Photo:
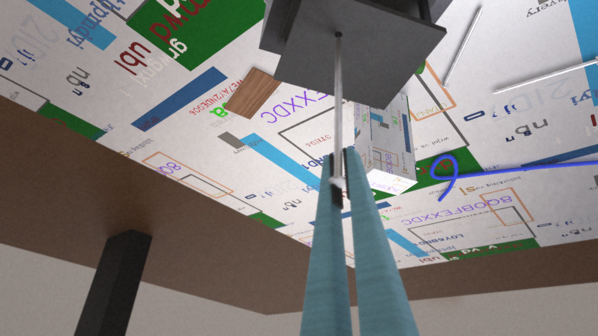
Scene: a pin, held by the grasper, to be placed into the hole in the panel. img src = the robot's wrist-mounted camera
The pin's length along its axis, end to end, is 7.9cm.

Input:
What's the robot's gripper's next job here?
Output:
It's lined up and straight, so push it straight in.
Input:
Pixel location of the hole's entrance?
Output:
(338, 34)
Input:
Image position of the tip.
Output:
(338, 36)
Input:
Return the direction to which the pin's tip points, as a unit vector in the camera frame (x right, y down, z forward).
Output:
[0.06, -0.85, 0.52]
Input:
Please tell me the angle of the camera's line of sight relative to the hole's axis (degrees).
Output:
39 deg
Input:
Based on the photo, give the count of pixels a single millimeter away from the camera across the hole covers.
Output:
1.8
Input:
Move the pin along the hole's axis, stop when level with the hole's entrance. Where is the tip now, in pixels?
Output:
(338, 34)
